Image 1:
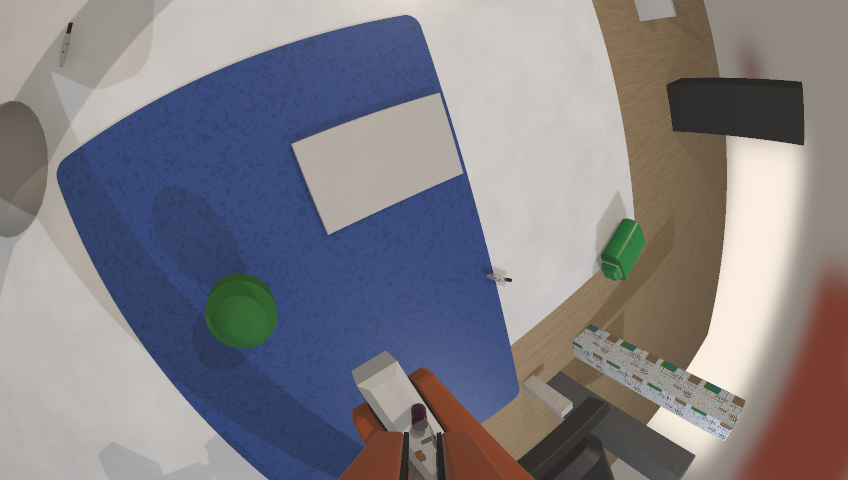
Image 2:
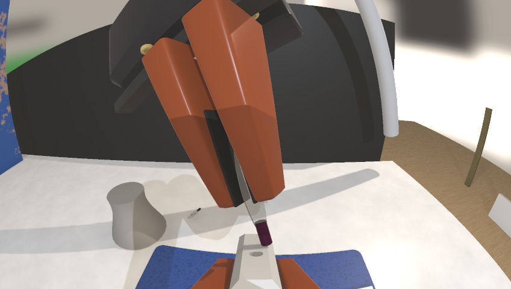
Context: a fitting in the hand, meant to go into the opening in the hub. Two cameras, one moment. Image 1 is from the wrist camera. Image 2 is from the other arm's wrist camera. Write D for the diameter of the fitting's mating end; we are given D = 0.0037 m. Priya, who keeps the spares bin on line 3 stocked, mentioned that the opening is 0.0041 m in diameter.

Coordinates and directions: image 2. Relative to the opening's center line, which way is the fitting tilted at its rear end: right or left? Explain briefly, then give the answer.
Tip at [266, 243]
10 mm back along its center line: [258, 215]
If it were straight, that would be at [267, 214]
The difference has a component of 8.7 px left
At about 3.26 px/mm, that's 8.7 / 3.26 = 2.7 mm
Its rear end leans asin(2.7 / 10) = 16° that way, so its tip points right
=> left

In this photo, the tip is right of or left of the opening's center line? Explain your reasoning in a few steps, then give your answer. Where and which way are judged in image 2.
Tip at [266, 243], opening at [256, 253]
Gap along the axis ≈ 0.7 mm
Pushed straight in, it lands at [266, 245]
Its miss has a component of 10.6 px right
Scale that way ≈ 3.28 px/mm
Offset = 10.6 / 3.28 = 3.2 mm
=> right

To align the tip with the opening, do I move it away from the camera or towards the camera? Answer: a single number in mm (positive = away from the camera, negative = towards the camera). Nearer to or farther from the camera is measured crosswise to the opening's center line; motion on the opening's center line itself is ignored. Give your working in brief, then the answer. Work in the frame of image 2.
Image 2: tip at [266, 243], opening at [256, 253]
Image 1: tip at [418, 409], opening at [417, 431]
Let g be the gap along the axis, d the offset away from image 2's camera, and s the offset to the right in image 2
s ≈ 3.2 mm
In image 2 it looks 3.3 mm out along the axis: 0.89 g + 0.45 d - 0.01 s = 3.3
In image 1 it looks -4.7 mm out along the axis: 0.46 g - 0.89 d + 0.04 s = -4.7
Solving: g = 0.8 mm, d = 5.8 mm
=> -5.8

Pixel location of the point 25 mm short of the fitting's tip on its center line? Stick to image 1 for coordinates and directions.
[424, 468]

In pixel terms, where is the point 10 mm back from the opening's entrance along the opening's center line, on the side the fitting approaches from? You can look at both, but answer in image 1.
[429, 447]

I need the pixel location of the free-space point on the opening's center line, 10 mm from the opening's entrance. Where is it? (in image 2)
[256, 222]

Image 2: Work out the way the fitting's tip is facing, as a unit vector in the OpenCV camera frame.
[0.27, 0.96, -0.04]

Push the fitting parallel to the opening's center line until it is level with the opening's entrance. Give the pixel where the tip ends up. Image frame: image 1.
[417, 408]

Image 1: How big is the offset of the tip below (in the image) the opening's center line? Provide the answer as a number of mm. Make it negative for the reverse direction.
-6.7
